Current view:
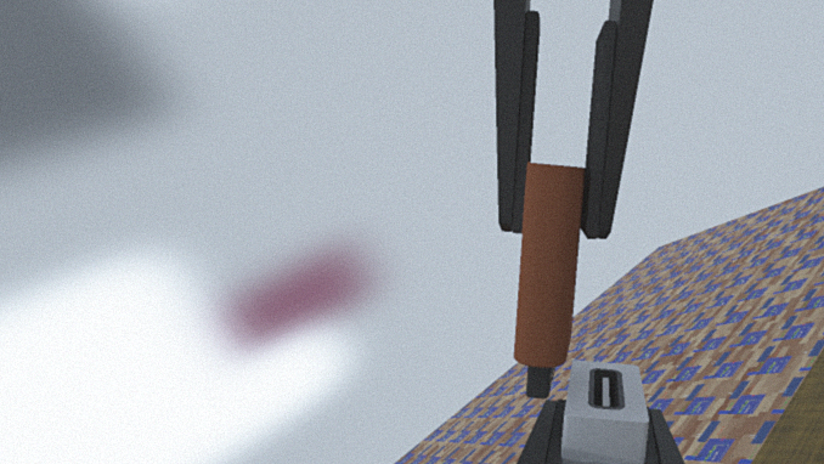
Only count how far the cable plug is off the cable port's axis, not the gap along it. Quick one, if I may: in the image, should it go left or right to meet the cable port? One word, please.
right
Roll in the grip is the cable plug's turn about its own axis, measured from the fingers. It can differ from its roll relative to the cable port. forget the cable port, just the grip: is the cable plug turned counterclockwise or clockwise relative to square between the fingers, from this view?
clockwise
